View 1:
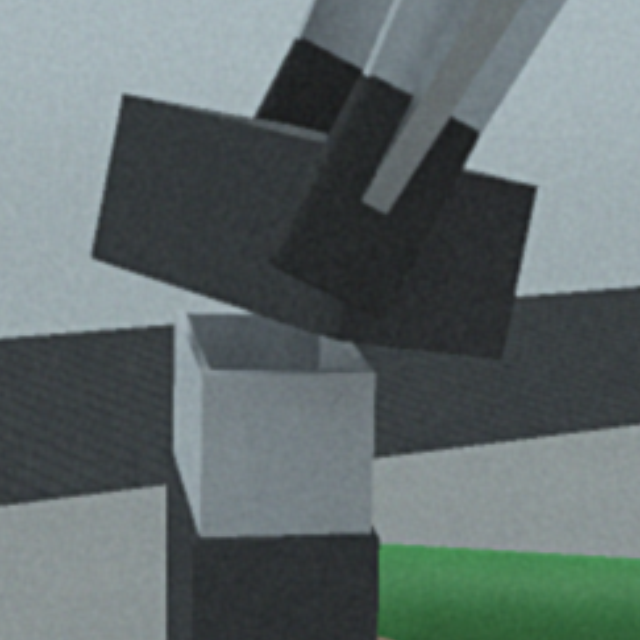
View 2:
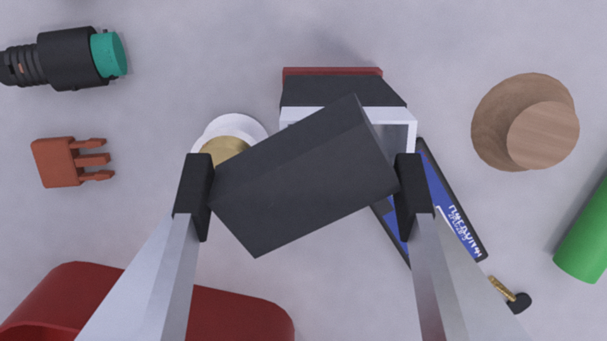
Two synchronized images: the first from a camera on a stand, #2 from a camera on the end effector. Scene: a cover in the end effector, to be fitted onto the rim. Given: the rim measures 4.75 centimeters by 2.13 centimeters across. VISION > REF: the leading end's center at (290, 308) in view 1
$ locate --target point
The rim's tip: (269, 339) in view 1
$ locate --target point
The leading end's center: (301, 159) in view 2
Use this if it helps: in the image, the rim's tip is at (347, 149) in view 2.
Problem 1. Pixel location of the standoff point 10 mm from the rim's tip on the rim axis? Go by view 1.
(270, 265)
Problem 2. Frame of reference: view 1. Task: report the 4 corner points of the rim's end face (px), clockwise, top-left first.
(174, 310), (326, 309), (375, 373), (201, 374)
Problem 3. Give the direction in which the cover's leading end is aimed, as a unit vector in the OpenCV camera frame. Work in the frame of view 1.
[-0.21, 0.98, 0.07]
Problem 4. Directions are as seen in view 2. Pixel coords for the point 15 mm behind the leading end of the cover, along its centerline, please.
(303, 183)
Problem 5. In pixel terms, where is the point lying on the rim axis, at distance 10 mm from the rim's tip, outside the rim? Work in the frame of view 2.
(350, 159)
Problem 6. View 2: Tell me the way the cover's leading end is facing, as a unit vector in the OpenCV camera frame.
[-0.05, -0.53, 0.84]
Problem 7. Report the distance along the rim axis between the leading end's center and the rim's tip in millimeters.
6.9 mm
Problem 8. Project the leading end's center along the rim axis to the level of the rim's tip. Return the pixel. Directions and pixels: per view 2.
(301, 152)
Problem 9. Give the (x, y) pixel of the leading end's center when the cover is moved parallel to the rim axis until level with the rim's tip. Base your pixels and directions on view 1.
(290, 362)
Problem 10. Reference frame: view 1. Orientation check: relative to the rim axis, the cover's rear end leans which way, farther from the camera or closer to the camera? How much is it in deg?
4 degrees farther
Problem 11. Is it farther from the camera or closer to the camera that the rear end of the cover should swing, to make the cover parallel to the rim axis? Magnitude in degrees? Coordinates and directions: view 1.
4 degrees closer
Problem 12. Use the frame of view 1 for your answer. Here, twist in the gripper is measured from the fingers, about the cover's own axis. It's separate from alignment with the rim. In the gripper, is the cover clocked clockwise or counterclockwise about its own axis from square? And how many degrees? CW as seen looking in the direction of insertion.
30 degrees counterclockwise
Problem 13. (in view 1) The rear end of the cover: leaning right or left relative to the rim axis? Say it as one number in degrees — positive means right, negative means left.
10
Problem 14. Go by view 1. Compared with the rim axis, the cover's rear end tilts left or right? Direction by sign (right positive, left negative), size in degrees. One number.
10
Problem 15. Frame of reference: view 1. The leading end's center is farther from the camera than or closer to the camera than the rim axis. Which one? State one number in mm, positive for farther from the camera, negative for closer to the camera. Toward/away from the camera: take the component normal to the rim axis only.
-15.9
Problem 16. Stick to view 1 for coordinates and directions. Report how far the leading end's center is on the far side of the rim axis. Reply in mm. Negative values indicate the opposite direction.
-15.9
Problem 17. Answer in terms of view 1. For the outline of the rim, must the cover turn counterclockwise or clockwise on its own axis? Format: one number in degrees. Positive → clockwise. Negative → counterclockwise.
30
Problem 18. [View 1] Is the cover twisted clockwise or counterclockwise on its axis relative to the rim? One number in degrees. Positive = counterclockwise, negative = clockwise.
30
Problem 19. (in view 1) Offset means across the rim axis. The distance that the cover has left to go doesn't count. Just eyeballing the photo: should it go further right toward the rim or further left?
It should go further left.
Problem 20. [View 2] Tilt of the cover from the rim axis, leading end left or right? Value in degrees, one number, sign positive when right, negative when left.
-1
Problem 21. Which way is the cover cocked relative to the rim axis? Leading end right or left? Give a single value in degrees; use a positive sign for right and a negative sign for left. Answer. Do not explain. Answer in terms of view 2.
-1
